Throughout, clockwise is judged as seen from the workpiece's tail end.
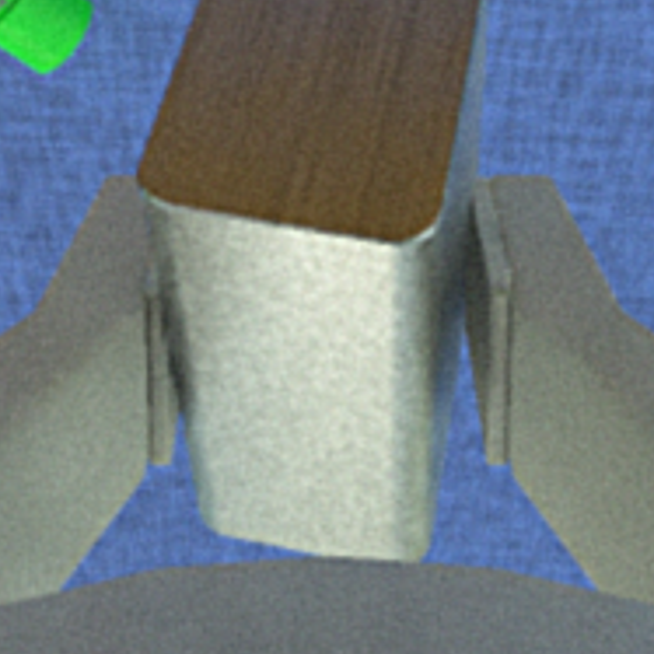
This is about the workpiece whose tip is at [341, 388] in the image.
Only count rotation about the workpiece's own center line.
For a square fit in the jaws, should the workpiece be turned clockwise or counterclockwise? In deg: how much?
12° counterclockwise
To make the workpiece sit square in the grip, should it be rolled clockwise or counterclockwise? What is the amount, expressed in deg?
12° counterclockwise
